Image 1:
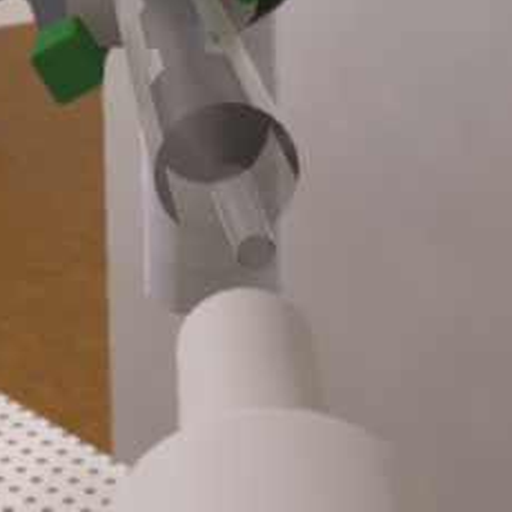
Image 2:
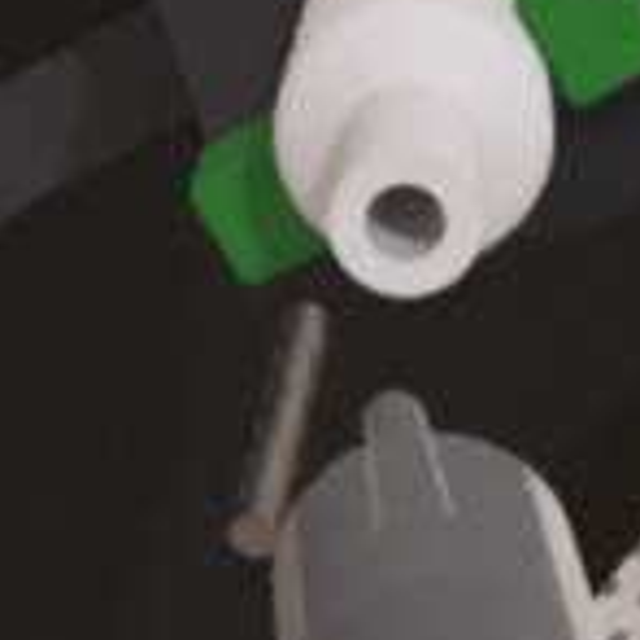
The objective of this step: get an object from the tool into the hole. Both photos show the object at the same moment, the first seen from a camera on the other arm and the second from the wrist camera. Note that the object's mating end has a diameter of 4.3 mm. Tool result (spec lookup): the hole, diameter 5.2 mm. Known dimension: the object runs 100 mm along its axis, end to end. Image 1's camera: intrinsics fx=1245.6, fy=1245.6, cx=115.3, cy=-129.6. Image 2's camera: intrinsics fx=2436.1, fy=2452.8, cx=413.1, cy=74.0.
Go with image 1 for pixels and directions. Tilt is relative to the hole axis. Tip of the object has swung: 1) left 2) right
2

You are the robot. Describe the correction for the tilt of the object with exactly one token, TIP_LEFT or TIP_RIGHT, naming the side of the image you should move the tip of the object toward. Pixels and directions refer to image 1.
TIP_LEFT

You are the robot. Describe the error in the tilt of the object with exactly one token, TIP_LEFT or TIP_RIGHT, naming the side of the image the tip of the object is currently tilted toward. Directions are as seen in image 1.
TIP_RIGHT

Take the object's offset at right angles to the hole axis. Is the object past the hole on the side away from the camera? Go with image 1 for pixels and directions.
Yes

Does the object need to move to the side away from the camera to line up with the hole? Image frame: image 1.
No

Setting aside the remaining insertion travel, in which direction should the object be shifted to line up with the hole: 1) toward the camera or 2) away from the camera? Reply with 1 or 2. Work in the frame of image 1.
1

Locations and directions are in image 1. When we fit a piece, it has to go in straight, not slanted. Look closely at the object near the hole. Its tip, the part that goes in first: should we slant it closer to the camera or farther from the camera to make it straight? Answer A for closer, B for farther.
B

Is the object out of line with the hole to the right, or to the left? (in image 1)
right

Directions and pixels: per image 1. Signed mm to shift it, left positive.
2 mm

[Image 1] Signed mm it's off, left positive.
-2 mm
